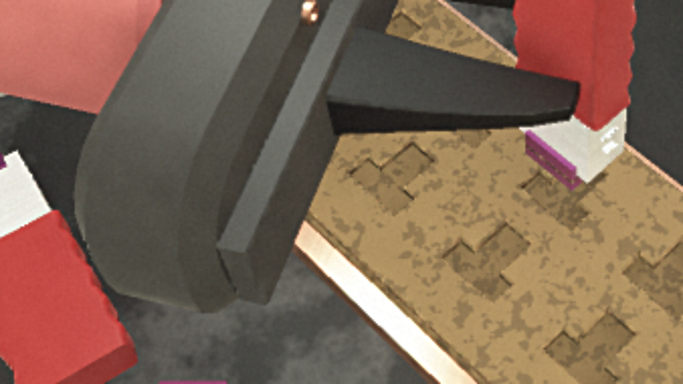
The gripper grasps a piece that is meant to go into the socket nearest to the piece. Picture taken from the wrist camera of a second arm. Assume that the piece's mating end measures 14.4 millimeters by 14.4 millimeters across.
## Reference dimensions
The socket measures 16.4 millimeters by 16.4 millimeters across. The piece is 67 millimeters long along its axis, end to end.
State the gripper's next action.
It's lined up and straight, so slide it straight in.

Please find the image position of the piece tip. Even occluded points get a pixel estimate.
[570, 154]

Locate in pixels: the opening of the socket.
[570, 185]

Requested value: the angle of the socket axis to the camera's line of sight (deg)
32

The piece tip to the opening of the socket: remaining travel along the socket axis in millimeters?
13.3 mm

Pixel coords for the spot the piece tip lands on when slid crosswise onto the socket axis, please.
[570, 154]

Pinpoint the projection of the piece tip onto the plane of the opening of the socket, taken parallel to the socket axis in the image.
[570, 185]
